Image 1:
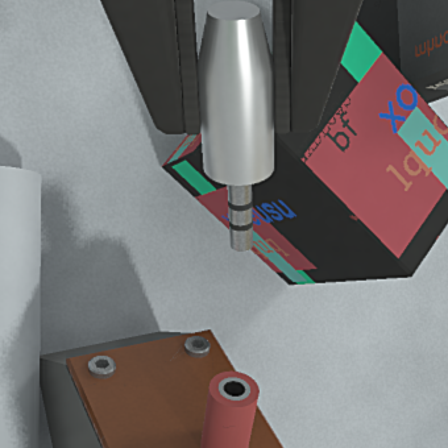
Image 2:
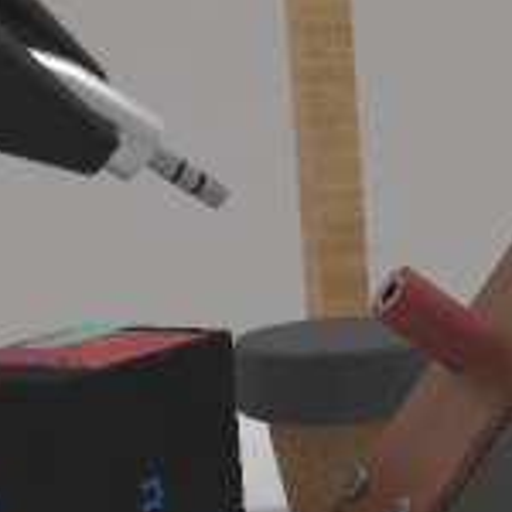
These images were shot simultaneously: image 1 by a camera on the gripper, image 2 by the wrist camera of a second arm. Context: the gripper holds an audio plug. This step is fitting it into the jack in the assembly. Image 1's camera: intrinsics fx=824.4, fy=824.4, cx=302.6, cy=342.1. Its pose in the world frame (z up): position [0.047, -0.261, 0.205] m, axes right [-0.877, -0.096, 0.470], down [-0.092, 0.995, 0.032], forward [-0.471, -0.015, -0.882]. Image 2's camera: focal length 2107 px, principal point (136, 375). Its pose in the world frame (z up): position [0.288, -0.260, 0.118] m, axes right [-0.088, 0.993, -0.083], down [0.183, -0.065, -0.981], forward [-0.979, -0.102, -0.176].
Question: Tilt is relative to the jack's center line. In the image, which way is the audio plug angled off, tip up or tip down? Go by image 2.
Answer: Tip up

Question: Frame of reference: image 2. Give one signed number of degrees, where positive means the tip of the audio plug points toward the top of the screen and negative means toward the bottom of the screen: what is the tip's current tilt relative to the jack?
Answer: 3

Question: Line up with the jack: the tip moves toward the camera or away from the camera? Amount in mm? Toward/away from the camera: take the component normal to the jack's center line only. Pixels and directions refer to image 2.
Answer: Away, 1 mm

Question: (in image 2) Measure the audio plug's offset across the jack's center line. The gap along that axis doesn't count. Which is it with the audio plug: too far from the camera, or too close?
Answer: Too close to the camera, 1 mm.

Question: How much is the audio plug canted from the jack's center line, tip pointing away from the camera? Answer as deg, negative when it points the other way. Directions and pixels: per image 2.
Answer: 9

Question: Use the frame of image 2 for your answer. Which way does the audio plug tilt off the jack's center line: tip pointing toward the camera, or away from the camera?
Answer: Away
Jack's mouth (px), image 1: (234, 388)
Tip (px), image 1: (241, 247)
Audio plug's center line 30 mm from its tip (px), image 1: (235, 56)
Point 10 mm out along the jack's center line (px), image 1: (241, 346)
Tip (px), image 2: (222, 199)
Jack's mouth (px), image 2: (390, 291)
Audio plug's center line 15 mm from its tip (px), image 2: (136, 145)
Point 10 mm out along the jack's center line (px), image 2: (335, 253)
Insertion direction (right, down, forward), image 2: [0.81, 0.54, 0.25]
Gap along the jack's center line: 28 mm
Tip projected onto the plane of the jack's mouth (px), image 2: (381, 310)
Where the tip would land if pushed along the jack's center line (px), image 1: (220, 378)

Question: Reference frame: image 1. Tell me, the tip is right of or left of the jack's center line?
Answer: Left

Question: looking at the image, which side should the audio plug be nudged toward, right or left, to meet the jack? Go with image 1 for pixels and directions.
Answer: right
